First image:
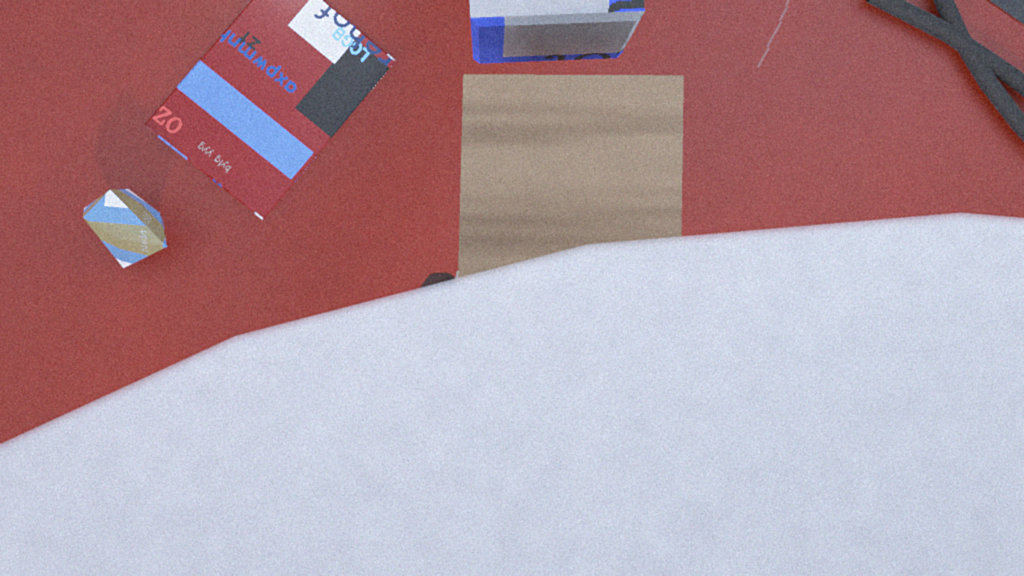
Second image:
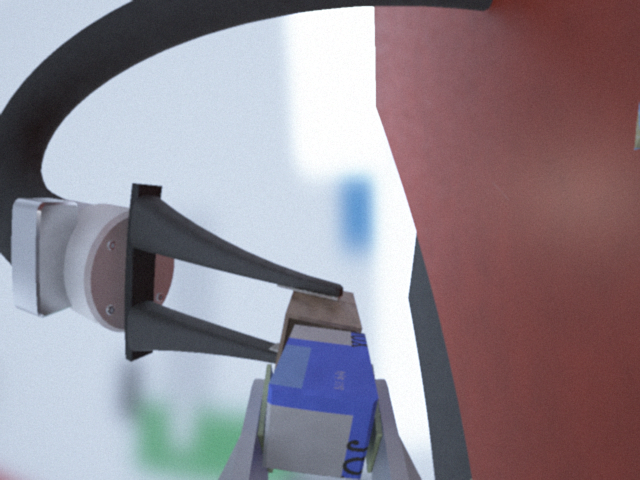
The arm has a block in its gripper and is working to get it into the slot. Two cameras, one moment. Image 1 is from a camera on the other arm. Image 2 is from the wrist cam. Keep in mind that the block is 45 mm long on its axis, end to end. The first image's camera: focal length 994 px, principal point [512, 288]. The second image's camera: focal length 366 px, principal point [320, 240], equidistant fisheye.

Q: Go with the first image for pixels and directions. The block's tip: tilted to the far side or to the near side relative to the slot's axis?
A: far side

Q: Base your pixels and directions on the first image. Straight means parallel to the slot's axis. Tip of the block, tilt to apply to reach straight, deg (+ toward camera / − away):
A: 3°

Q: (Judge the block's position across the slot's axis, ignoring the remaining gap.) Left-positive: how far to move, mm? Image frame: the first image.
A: -3.0 mm

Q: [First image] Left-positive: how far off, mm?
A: 3.0 mm

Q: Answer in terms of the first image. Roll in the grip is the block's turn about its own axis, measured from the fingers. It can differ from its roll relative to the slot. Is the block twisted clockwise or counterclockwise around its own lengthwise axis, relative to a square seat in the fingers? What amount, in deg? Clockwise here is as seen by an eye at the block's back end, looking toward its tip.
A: 7° clockwise

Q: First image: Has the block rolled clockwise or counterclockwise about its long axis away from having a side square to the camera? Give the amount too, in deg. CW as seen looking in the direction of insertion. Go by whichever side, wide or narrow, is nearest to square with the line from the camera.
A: 4° counterclockwise

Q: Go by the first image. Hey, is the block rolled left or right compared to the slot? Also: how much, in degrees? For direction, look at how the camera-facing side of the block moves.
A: 5° right

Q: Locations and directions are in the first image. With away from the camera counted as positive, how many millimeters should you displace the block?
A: -2.8 mm

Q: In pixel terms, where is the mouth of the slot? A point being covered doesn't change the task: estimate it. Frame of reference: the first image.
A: [573, 101]

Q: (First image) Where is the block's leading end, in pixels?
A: [552, 43]

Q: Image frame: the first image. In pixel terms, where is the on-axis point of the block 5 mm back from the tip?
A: [550, 7]

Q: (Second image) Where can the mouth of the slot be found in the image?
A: [316, 355]

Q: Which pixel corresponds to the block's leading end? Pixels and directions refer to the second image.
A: [325, 360]

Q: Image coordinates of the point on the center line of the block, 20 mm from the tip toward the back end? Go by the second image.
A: [322, 387]

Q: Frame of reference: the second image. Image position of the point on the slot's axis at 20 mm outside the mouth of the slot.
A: [314, 384]

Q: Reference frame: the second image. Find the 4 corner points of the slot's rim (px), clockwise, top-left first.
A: [288, 317], [357, 331], [341, 390], [276, 377]

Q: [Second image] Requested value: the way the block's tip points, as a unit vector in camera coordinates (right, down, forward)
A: [0.06, -0.05, 1.00]

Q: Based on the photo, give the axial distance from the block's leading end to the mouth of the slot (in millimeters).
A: 8.6

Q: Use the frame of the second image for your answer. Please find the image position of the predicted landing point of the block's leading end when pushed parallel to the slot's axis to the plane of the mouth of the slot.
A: [325, 349]

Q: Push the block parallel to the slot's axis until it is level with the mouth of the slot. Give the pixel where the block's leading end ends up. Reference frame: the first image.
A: [551, 106]

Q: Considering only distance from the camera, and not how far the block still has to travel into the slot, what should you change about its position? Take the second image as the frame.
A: Move it farther from the camera

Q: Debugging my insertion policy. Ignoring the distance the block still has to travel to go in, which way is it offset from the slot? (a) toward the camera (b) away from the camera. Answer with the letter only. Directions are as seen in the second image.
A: a
